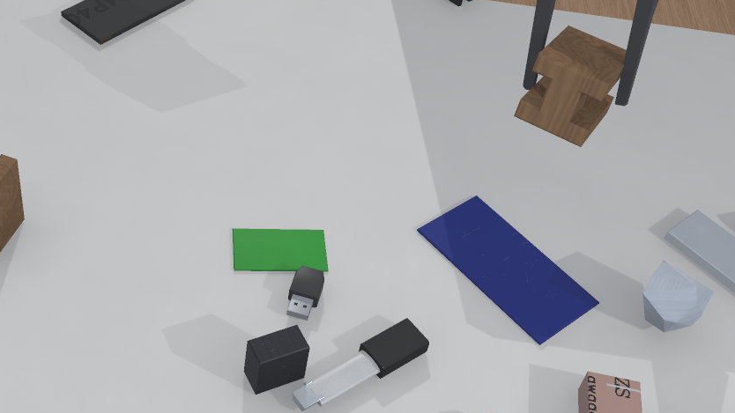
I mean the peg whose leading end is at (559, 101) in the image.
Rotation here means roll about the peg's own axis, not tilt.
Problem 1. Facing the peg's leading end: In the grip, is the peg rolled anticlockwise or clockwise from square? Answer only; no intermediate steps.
Clockwise
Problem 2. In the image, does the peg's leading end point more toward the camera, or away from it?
Toward
